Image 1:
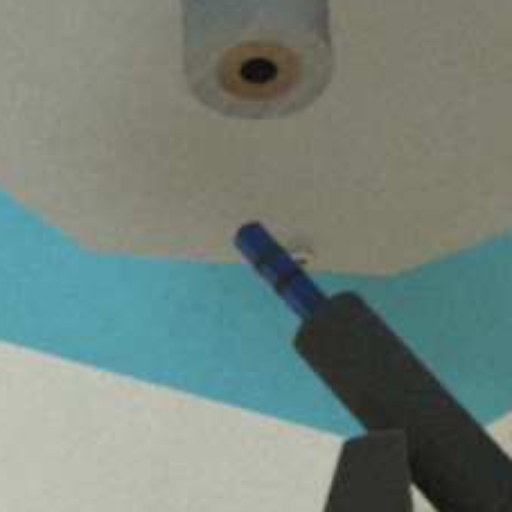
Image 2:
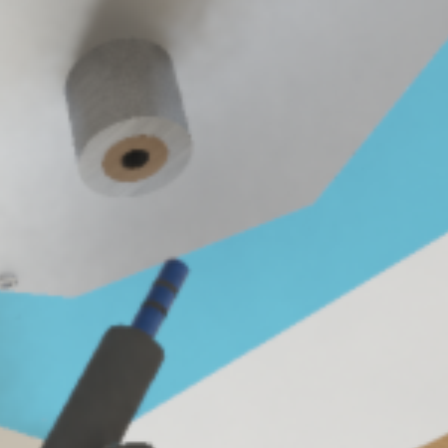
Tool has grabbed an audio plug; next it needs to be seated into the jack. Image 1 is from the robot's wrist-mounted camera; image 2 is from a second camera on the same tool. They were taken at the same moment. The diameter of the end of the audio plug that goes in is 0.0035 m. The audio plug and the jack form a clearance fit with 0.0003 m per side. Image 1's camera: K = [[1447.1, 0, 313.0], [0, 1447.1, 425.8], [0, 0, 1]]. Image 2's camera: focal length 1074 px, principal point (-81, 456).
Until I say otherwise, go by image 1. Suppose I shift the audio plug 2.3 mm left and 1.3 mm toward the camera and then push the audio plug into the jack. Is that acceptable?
Not yet. That move goes the wrong way. Swing the audio plug's tail end 33 degrees left and 4 degrees away from the camera, pivoting on its leading end. Shift the audio plug 2.3 mm right and 1.3 mm toward the camera. Then slide it straight in.
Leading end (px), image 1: (244, 231)
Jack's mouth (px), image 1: (258, 70)
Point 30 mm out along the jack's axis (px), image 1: (273, 310)
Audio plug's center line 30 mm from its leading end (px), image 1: (431, 438)
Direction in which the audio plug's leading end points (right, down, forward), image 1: [-0.59, -0.69, 0.42]
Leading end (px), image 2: (178, 265)
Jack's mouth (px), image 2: (135, 159)
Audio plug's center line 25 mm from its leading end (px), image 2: (97, 414)
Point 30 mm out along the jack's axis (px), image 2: (172, 336)
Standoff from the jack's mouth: 19.7 mm
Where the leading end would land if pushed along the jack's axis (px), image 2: (153, 151)
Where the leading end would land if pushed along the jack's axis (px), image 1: (237, 80)
